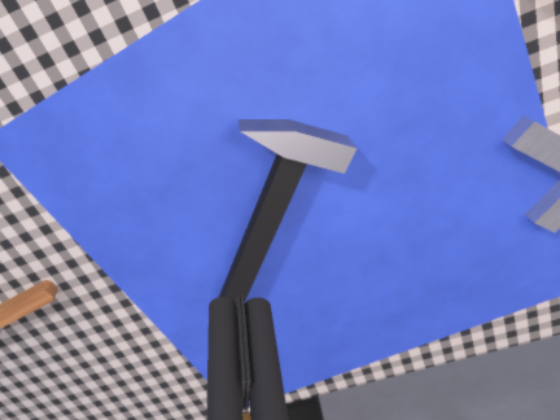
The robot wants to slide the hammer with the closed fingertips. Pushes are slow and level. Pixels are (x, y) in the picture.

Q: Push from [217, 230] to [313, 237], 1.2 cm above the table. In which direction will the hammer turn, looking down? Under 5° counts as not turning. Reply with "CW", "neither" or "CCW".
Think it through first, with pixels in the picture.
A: In the picture, it goes mostly right.
The center of mass is at [297, 156].
The push's line passes below the center of mass.
Pushing right, below the center of mass, turns it counterclockwise.
Answer: CCW
